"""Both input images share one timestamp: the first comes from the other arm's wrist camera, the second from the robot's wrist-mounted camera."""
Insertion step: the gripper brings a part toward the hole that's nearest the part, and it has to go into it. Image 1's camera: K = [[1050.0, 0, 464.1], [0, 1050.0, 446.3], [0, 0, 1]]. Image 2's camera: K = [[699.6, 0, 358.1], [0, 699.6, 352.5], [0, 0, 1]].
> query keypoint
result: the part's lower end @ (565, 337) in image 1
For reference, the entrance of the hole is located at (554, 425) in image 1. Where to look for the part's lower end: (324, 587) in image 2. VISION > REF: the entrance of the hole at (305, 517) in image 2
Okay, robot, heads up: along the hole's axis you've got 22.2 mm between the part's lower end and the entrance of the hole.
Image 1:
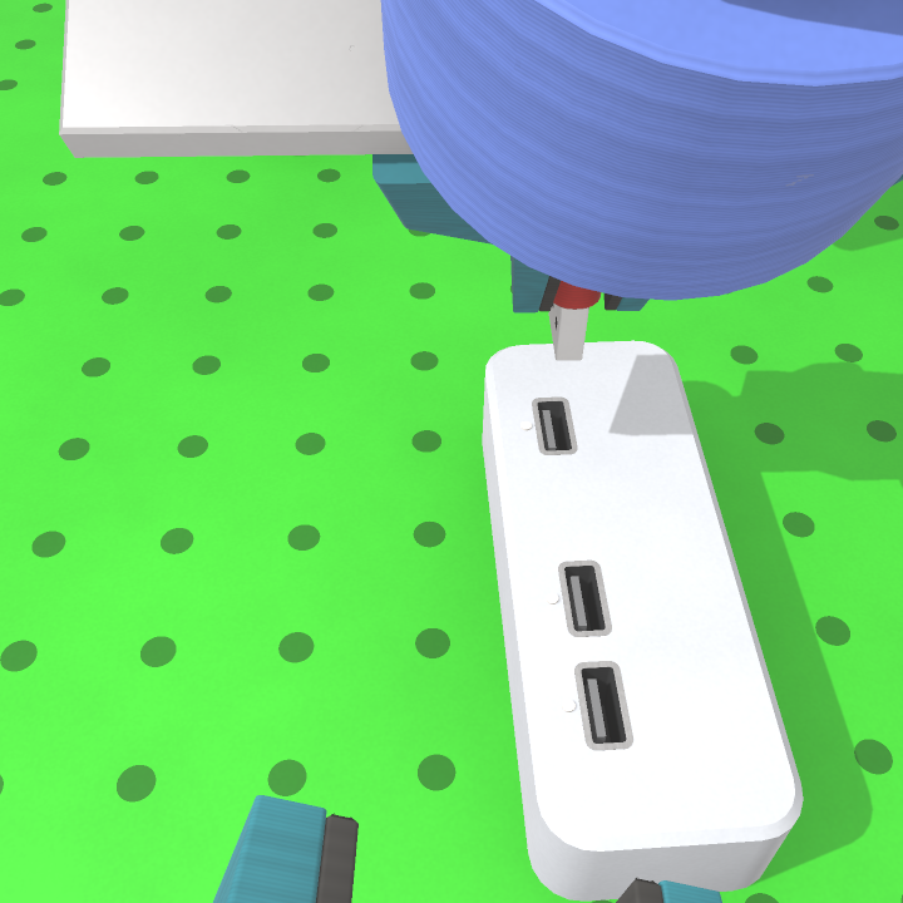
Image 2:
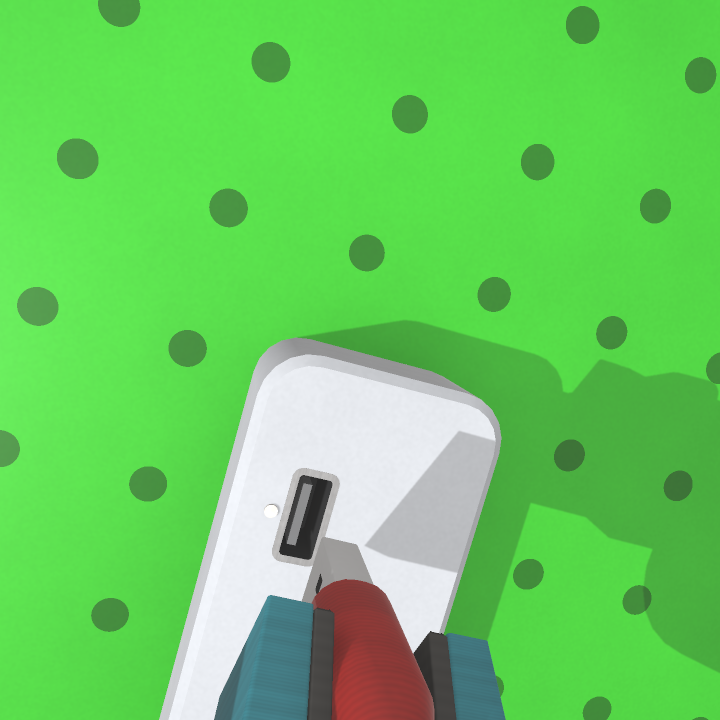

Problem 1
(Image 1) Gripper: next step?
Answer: It's lined up and straight, so push it straight in.
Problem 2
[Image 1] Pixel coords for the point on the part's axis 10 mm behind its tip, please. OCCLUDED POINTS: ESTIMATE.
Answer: (570, 292)
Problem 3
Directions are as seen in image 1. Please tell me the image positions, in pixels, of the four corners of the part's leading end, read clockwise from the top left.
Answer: (548, 314), (573, 313), (582, 361), (555, 361)
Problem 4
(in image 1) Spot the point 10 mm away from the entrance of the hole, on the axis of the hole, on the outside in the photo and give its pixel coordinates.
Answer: (558, 387)
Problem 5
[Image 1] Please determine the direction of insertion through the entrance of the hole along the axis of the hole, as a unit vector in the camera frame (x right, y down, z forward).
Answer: [-0.02, 0.66, 0.75]
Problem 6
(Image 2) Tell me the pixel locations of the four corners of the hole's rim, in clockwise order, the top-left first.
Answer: (300, 474), (333, 481), (310, 560), (278, 553)
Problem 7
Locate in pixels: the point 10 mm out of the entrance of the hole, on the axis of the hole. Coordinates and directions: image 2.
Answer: (313, 545)
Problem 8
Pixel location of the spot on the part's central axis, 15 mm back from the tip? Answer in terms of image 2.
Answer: (344, 660)
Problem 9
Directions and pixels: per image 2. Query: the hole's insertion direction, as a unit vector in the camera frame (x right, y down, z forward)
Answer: [-0.17, -0.14, 0.98]
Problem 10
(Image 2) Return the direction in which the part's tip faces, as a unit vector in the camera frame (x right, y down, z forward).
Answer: [-0.17, -0.14, 0.98]
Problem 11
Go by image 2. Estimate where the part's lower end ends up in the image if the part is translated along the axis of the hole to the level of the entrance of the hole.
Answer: (306, 517)
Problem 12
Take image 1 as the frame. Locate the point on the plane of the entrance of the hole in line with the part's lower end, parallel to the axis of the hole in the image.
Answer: (554, 425)
